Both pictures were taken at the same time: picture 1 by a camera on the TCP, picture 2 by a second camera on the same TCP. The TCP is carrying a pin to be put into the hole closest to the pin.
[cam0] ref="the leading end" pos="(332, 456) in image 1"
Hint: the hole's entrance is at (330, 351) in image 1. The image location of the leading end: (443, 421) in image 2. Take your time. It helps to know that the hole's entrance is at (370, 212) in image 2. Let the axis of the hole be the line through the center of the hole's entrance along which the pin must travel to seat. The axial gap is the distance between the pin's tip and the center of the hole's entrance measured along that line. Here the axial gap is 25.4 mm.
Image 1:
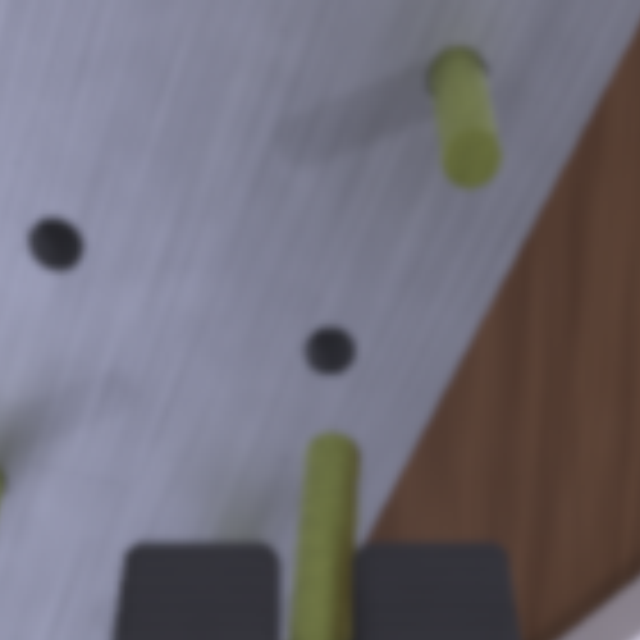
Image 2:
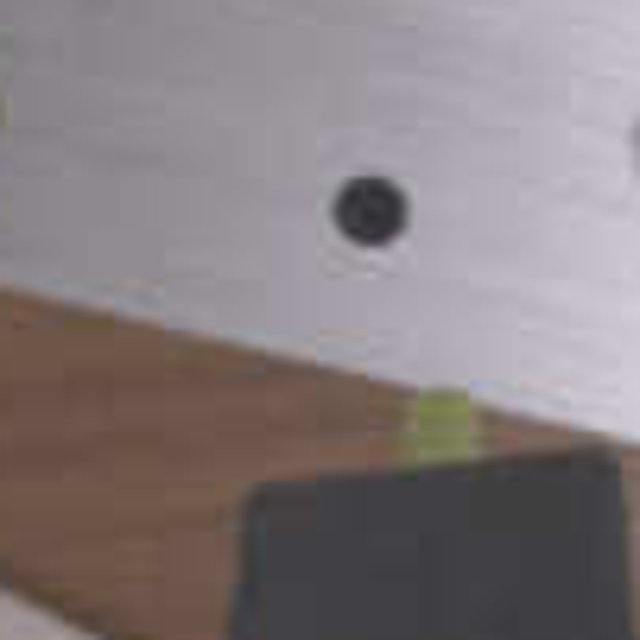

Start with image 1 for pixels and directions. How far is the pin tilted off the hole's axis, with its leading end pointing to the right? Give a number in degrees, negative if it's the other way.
3
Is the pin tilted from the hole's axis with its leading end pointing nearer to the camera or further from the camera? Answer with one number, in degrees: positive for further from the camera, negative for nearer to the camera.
0
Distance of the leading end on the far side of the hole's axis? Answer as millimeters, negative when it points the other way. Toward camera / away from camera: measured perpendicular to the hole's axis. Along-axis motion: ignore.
-4.7
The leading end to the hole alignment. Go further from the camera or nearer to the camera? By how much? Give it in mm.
Further, 4.7 mm
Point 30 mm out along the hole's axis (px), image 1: (333, 542)
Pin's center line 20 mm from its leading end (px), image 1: (321, 616)
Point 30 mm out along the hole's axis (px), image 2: (354, 479)
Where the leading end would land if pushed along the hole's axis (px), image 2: (444, 202)
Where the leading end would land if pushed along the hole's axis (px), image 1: (330, 302)
